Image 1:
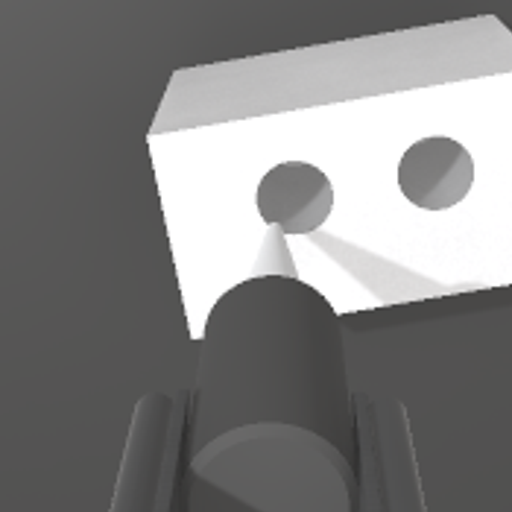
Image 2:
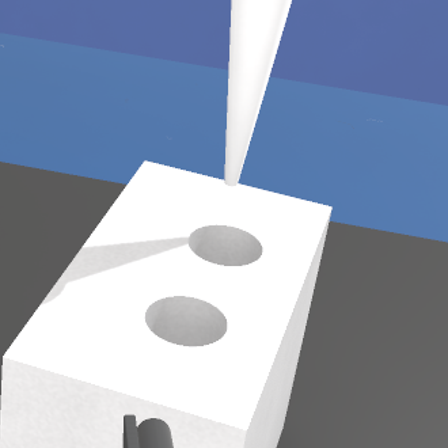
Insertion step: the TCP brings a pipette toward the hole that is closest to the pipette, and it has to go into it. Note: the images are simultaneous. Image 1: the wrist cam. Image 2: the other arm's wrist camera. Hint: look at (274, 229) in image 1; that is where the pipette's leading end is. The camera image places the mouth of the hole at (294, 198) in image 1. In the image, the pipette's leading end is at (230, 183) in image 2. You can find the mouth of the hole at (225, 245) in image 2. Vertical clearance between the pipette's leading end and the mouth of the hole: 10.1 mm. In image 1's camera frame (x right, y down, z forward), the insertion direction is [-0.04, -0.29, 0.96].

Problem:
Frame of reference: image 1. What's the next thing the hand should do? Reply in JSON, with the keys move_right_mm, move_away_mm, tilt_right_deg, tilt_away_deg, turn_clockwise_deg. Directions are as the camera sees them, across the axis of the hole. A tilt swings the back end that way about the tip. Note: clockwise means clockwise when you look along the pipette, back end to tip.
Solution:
{"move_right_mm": 3.3, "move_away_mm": -2.0, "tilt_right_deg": 0, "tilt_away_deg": 0, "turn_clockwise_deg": 0}
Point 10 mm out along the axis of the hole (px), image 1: (295, 216)
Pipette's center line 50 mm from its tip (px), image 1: (272, 360)
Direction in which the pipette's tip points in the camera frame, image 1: [-0.04, -0.29, 0.96]
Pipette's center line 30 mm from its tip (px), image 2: (258, 16)
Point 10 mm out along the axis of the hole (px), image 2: (233, 195)
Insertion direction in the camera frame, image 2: [-0.09, 0.84, 0.53]
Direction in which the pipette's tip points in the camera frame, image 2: [-0.09, 0.84, 0.53]
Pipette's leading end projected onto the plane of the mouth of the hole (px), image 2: (222, 233)
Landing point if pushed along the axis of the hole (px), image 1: (275, 209)
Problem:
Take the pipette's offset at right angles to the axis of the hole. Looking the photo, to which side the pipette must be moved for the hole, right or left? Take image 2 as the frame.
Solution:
Right
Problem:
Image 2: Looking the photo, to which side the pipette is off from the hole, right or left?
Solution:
Left
